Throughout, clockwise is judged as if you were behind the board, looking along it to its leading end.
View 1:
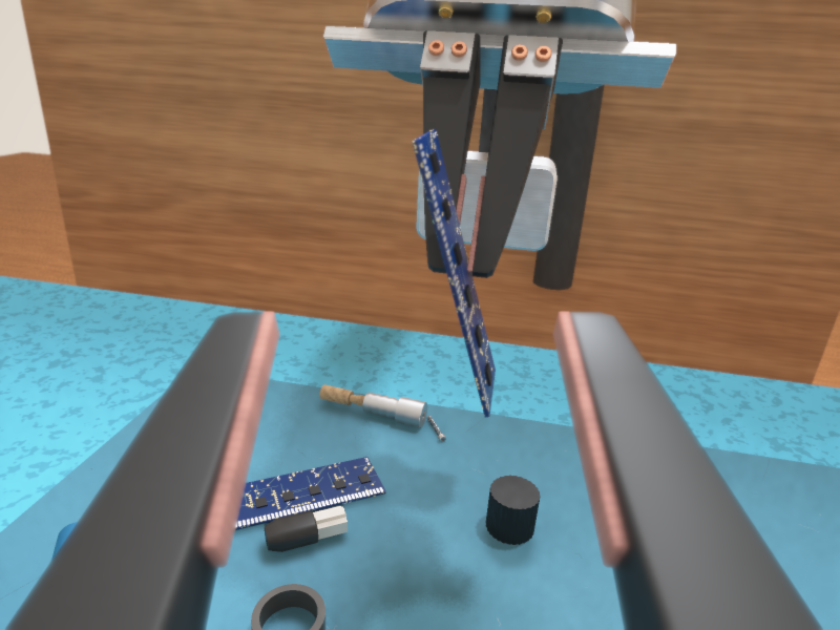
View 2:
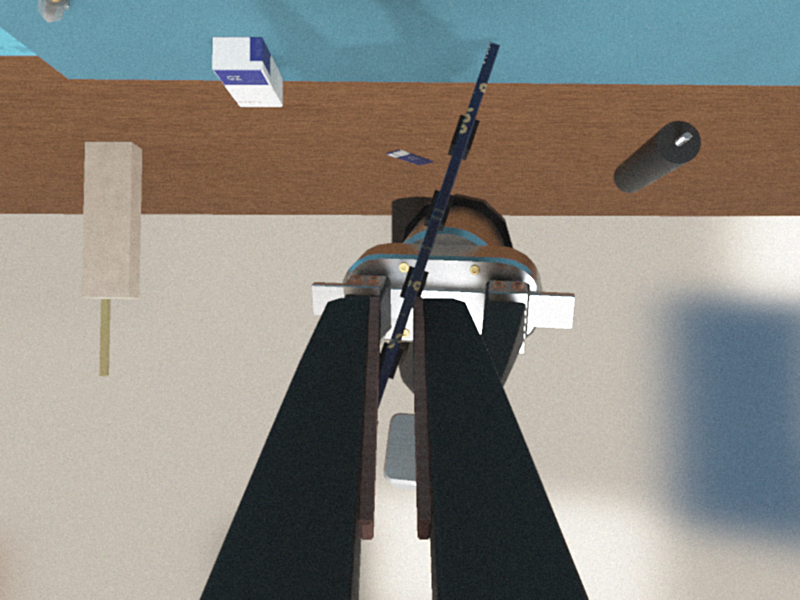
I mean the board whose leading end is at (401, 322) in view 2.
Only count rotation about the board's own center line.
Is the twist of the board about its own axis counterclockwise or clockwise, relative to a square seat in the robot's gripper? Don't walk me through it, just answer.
Clockwise

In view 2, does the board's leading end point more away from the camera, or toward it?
Away
